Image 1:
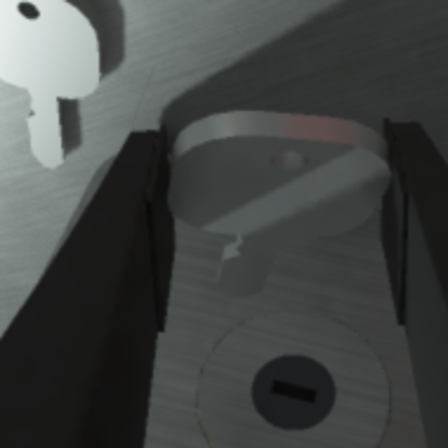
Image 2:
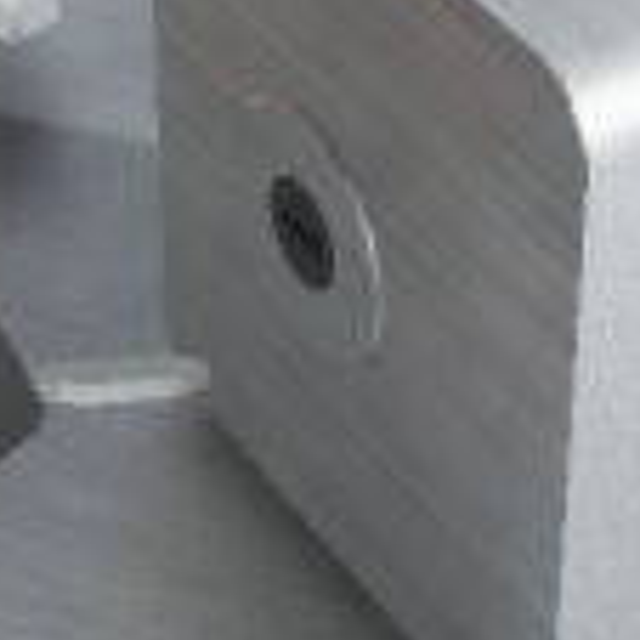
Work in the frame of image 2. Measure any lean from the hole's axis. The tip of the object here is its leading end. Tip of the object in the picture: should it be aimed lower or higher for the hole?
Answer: higher
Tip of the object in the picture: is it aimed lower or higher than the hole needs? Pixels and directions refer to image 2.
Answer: lower
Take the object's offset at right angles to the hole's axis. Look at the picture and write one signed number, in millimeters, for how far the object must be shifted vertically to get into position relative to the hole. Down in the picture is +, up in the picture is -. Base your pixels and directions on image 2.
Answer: -9 mm
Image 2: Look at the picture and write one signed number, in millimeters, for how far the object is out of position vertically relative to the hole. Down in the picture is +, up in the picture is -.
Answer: +9 mm
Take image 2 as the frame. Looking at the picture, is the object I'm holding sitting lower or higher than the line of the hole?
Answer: lower
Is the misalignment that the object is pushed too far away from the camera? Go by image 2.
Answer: No
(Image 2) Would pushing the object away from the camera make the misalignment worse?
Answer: No
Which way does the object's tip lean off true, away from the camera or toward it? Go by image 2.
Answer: Toward
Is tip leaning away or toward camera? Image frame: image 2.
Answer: toward
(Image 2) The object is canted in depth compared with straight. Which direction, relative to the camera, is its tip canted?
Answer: Toward the camera
